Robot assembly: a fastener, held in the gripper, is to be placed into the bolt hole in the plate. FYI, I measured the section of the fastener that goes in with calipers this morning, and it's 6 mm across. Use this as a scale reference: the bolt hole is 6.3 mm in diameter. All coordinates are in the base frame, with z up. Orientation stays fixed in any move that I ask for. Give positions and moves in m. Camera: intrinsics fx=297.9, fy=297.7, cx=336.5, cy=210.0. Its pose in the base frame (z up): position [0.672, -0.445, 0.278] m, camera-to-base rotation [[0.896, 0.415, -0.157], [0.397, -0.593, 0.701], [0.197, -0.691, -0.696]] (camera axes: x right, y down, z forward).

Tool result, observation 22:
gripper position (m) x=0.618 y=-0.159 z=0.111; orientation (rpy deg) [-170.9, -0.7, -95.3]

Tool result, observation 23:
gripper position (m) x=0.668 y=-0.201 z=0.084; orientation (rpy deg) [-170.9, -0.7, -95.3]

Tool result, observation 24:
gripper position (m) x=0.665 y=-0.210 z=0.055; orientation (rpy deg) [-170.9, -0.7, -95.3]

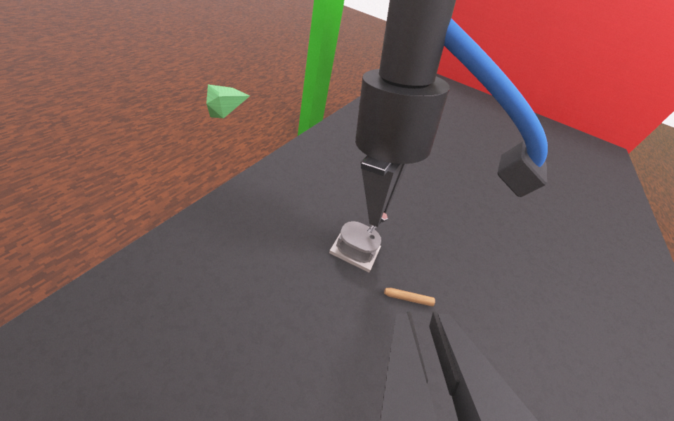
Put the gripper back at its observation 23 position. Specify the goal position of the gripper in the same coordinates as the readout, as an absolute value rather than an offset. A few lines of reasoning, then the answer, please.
Now at x=0.665 y=-0.210 z=0.055
Move by x=0.003 y=0.009 z=0.029
x: 0.665 + 0.003 = 0.668
y: -0.210 + 0.009 = -0.201
z: 0.055 + 0.029 = 0.084
Final answer: x=0.668 y=-0.201 z=0.084
